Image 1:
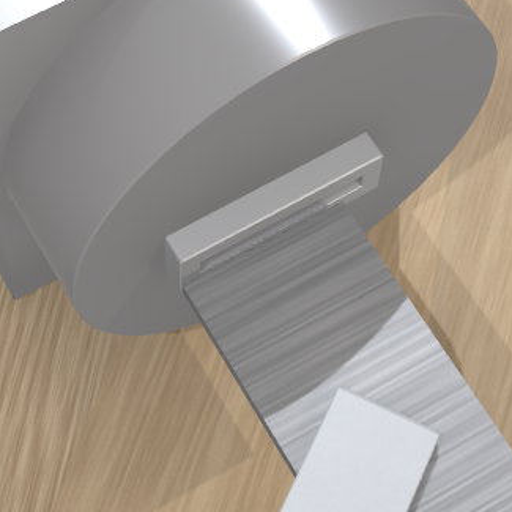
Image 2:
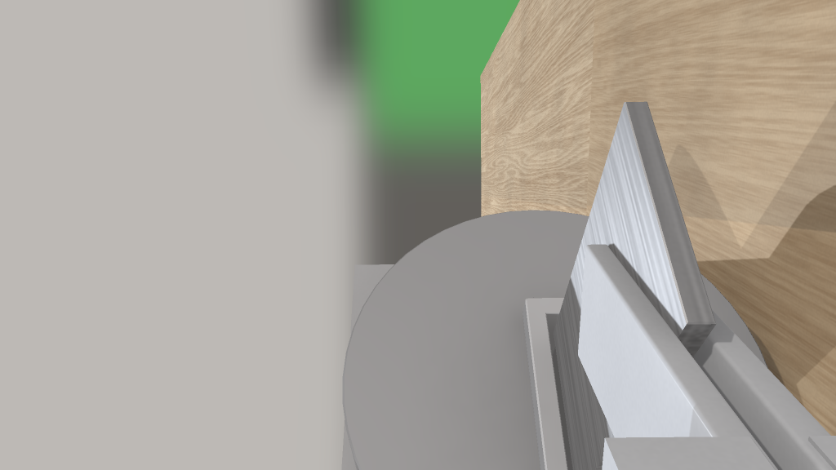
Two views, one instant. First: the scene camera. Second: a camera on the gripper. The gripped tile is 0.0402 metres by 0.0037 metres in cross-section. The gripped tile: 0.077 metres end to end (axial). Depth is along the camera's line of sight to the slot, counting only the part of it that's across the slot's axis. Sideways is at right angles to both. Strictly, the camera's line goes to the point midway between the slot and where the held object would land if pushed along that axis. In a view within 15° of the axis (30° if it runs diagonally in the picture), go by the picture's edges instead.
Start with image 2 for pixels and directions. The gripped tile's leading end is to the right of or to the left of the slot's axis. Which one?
Right

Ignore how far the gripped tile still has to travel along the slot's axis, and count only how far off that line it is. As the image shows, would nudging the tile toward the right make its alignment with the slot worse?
Yes

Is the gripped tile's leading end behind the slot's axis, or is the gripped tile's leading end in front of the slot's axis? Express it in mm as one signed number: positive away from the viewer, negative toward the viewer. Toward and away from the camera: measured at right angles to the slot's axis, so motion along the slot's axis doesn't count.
-6

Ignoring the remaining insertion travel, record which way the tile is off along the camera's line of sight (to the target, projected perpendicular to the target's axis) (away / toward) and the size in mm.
Toward, 6 mm
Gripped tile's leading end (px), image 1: (263,246)
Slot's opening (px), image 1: (282,223)
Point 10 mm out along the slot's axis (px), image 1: (307,260)
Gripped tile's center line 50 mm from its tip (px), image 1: (389,442)
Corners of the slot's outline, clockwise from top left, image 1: (200,262), (363,175), (361,186), (200,272)
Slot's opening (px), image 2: (567,387)
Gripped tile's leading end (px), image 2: (572,409)
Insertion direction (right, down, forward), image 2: [0.01, 0.61, 0.79]
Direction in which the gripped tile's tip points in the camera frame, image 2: [0.02, 0.61, 0.80]
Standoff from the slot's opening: 2 mm
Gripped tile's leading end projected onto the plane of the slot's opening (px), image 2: (570,414)
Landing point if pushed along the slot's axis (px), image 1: (257,237)
